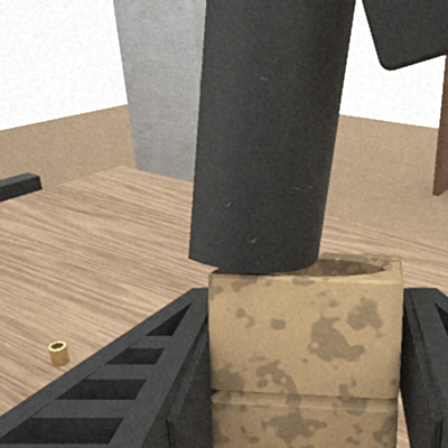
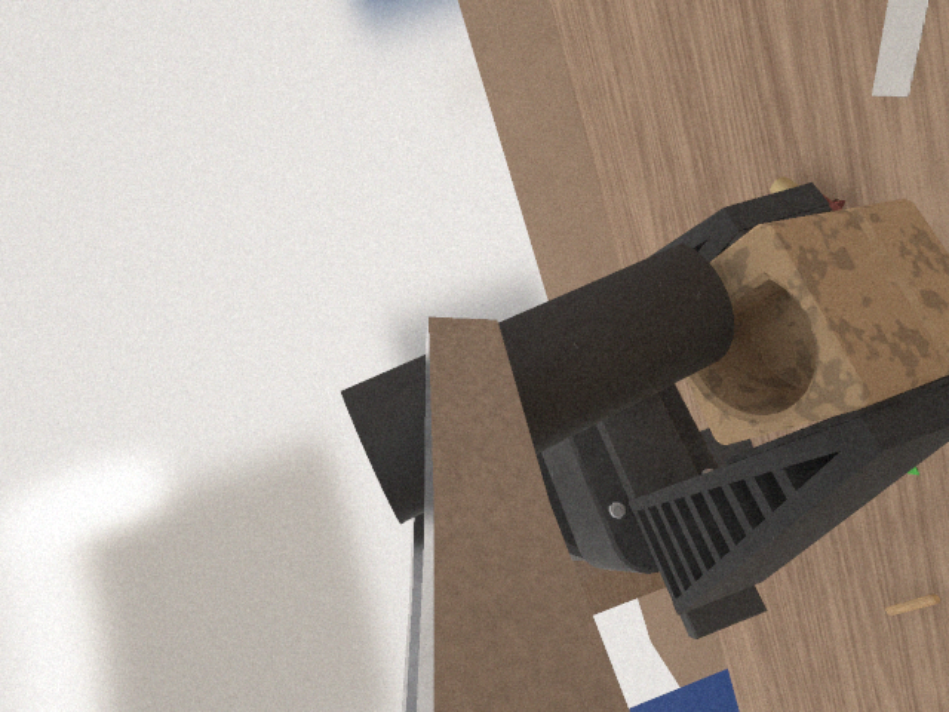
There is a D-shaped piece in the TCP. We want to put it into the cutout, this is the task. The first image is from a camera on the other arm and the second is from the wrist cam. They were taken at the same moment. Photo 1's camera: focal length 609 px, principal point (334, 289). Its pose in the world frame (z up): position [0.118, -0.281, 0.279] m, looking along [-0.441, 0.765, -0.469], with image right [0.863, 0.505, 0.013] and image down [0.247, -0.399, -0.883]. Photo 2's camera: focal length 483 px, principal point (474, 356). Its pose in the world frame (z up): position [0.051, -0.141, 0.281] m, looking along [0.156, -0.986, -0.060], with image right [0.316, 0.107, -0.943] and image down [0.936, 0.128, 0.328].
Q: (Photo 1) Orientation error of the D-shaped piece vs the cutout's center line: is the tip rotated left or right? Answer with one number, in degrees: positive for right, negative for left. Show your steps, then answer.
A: Tip at (245, 247)
30 mm back along its center line: (268, 30)
If it were straight, that would be at (243, 32)
The difference has a component of 25.9 px right
At about 7.47 px/mm, that's 25.9 / 7.47 = 3.5 mm
Its rear end leans asin(3.5 / 30) = 7° that way, so its tip points left
Final answer: -7

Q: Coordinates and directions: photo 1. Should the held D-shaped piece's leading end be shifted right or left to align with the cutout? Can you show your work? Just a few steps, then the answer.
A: Tip at (245, 247), cutout at (315, 262)
Gap along the axis ≈ 2.7 mm
Pushed straight in, it lands at (245, 264)
Its miss has a component of 69.5 px left
Scale that way ≈ 6.6 px/mm
Offset = 69.5 / 6.6 = 10.5 mm
Final answer: right

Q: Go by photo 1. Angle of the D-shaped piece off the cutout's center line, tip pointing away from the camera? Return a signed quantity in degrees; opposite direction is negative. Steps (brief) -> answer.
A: If it were straight, the D-shaped piece would be seen about 83° from end-on
It's seen about 73° from end-on
Its rear end leans 83 - 73 = 10° towards the camera, so its tip points away from the camera
Final answer: 10

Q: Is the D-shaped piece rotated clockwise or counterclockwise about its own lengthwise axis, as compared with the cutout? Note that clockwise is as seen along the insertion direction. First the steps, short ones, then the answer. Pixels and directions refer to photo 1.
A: Across its tip, its midline runs from (188, 238) to (302, 255)
Matched to the cutout, that would run from (189, 237) to (302, 257)
So it's rolled about 4° counterclockwise
Final answer: counterclockwise

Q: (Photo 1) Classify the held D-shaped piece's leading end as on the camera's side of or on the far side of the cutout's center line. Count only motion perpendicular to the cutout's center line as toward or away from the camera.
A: camera's side

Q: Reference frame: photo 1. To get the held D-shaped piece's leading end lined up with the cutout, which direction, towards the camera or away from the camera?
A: away
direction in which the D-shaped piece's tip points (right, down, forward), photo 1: [-0.15, 0.93, 0.35]
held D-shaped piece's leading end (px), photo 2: (678, 304)
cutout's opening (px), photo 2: (738, 346)
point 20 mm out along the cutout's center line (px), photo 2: (630, 376)
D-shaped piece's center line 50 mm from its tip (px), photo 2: (394, 437)
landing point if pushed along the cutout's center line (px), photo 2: (691, 301)

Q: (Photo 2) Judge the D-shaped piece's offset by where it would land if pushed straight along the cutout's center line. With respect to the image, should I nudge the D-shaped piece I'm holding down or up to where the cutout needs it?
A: down

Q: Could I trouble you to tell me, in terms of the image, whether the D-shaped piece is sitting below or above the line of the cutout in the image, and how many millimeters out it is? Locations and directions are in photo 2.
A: Above, 8.7 mm
